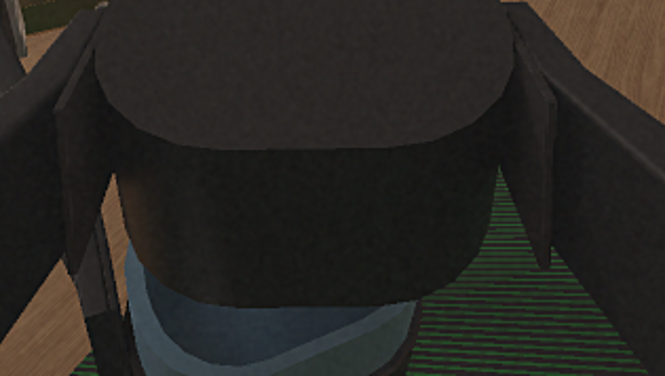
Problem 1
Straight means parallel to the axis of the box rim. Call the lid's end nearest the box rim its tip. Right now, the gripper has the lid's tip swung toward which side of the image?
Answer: Right
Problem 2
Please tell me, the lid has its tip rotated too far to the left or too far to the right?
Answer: Too far to the right.
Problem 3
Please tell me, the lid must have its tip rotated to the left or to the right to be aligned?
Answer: To the left.
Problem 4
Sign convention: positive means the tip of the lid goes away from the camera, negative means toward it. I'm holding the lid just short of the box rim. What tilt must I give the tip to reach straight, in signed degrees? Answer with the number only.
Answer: 7
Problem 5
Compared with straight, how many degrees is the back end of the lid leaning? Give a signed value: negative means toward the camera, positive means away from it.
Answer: +7°
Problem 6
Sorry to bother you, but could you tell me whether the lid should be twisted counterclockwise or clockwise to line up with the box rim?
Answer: Counterclockwise
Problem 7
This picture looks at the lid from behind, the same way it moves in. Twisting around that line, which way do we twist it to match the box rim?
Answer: Counterclockwise.
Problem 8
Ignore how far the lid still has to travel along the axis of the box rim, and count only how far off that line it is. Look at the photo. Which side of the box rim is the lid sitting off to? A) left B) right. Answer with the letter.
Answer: B
